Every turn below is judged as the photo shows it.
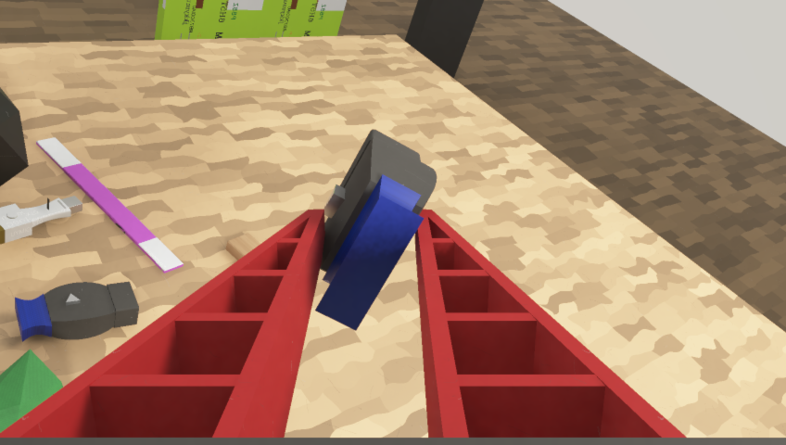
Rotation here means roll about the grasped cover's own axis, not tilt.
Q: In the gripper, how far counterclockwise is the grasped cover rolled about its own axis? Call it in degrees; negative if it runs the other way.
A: -29
